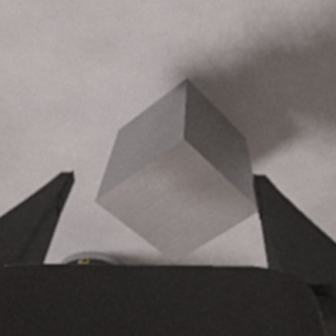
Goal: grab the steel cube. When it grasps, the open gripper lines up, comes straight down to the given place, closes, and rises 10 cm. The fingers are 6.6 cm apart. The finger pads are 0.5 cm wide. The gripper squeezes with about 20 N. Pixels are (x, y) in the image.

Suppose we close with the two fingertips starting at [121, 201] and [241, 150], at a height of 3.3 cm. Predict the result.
It's held firmly, and lifts cleanly.
